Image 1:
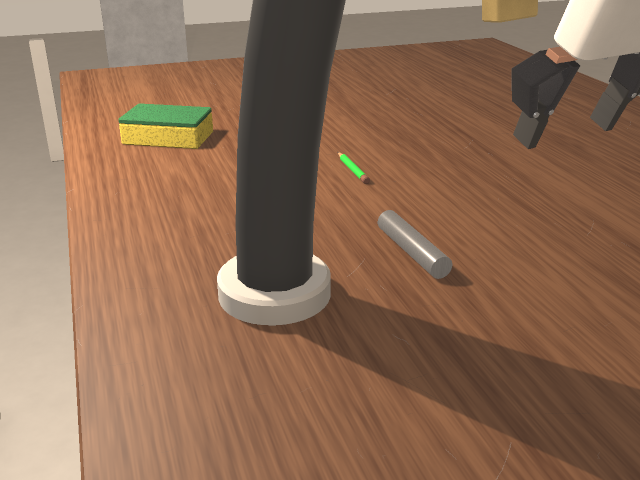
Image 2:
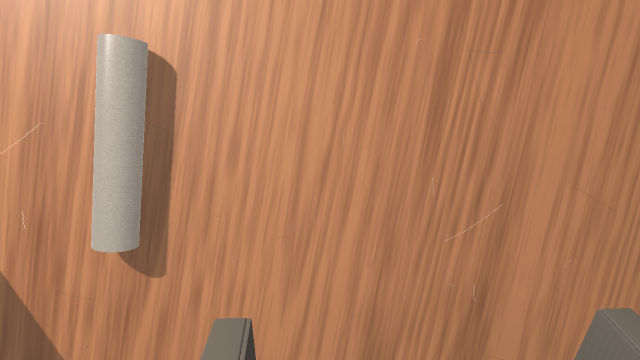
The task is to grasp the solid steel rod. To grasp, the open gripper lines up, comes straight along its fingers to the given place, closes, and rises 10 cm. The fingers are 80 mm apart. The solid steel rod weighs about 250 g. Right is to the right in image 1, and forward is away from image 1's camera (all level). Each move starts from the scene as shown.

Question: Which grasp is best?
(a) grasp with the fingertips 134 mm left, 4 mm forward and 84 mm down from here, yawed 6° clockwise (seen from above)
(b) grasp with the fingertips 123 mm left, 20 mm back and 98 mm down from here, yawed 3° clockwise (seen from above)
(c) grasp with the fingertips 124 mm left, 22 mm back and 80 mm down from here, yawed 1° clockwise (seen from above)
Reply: (b)

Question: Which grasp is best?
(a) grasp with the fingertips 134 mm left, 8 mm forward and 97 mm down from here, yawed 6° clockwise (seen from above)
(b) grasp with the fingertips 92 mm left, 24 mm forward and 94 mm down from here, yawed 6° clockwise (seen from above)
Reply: (a)

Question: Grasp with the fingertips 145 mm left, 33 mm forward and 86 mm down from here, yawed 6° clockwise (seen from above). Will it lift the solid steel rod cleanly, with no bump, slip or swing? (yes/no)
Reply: no

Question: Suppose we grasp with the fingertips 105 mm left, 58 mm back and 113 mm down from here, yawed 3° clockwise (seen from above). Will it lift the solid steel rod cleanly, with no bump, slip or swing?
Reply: No

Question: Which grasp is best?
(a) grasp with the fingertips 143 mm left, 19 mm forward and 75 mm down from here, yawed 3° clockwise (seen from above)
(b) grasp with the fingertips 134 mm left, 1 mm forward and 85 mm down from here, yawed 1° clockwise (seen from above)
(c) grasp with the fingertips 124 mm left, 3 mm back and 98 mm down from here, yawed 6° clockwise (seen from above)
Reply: (c)

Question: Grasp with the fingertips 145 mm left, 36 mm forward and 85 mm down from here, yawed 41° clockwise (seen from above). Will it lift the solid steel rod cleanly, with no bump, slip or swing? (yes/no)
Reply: no

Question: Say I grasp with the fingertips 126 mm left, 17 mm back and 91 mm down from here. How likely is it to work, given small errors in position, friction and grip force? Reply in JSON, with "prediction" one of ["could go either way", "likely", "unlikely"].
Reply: {"prediction": "could go either way"}
